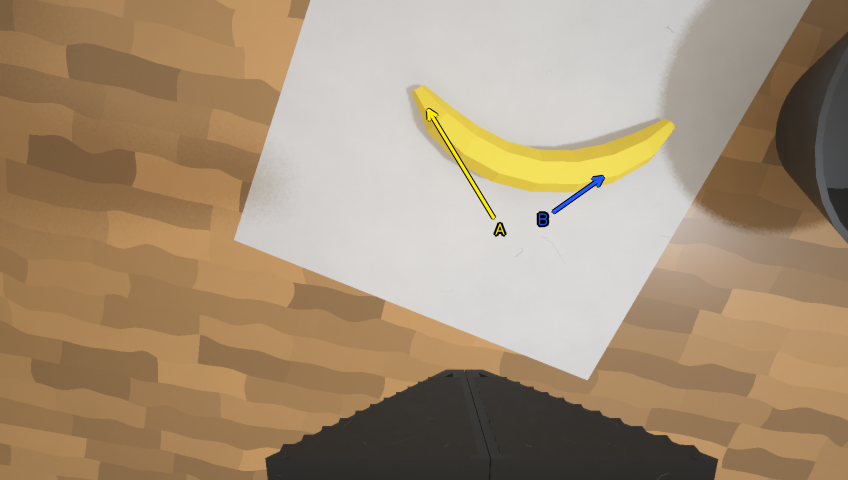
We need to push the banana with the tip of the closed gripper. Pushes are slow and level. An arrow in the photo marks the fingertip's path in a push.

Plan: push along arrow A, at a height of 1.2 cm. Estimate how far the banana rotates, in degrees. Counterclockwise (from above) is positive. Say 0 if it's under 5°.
-9

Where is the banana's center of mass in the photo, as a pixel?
(537, 155)
